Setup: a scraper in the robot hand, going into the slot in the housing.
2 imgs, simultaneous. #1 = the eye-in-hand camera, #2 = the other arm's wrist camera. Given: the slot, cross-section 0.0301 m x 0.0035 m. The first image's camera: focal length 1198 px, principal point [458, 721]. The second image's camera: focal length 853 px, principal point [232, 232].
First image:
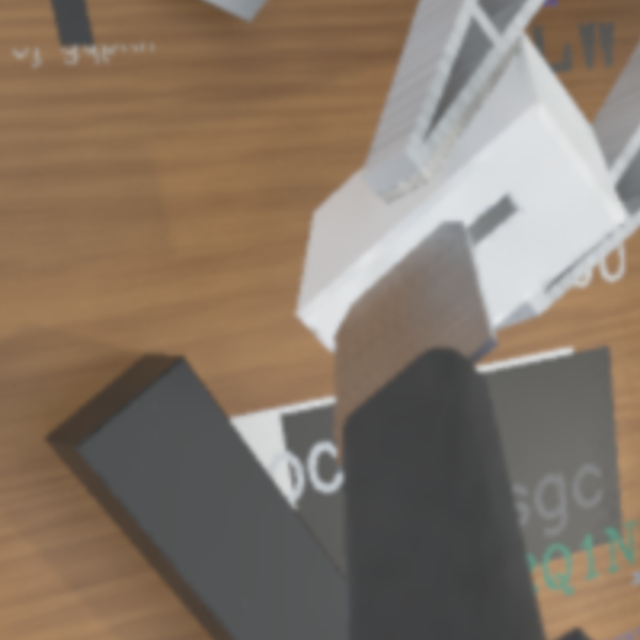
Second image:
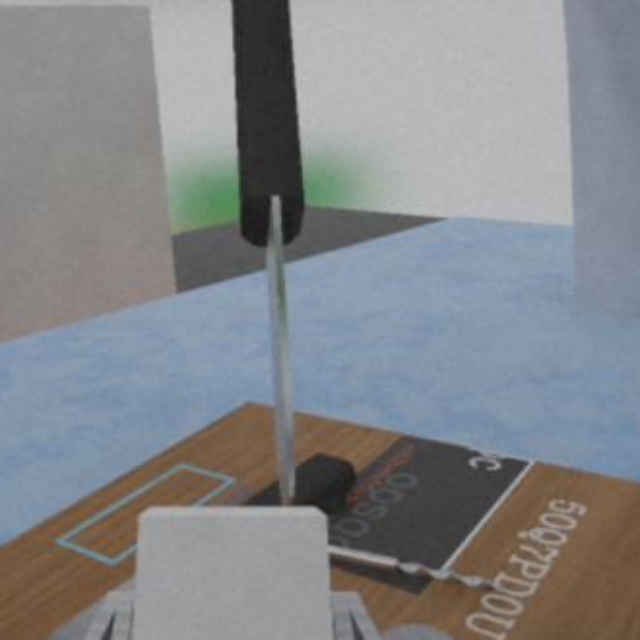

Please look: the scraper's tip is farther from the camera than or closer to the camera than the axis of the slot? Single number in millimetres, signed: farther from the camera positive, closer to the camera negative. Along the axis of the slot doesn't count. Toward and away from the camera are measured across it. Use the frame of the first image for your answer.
-1.9
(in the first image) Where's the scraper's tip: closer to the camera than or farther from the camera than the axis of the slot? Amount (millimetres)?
closer, 1.9 mm
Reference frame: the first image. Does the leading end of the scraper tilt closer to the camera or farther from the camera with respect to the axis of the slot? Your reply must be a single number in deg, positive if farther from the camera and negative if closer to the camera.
0
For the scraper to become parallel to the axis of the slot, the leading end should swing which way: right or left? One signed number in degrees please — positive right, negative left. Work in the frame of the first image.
3
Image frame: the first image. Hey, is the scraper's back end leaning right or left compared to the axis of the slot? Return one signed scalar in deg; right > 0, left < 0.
3
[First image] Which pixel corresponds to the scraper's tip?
[397, 264]
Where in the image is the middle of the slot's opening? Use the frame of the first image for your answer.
[443, 262]
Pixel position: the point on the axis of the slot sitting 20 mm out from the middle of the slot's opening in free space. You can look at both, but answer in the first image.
[445, 310]
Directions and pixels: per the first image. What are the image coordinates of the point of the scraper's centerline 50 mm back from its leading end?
[414, 404]
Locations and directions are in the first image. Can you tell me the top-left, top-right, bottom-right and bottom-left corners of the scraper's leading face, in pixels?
[351, 302], [441, 222], [444, 225], [354, 305]
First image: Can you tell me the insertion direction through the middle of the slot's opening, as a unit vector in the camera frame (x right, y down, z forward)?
[-0.03, -0.67, 0.74]
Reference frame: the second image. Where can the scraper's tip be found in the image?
[288, 504]
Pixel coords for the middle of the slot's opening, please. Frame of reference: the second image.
[250, 537]
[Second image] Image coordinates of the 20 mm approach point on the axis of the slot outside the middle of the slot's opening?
[249, 414]
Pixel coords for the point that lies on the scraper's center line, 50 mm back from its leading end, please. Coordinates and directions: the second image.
[272, 234]
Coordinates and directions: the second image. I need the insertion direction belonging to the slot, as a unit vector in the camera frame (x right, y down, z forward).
[0.00, 0.88, -0.47]
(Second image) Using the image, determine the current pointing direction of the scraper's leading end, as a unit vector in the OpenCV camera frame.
[0.03, 0.90, -0.43]
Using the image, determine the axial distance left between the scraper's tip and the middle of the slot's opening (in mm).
5.9 mm
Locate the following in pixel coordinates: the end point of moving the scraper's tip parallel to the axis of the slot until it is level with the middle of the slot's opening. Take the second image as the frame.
[289, 542]
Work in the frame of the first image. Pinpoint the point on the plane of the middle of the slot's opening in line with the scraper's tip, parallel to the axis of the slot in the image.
[397, 251]
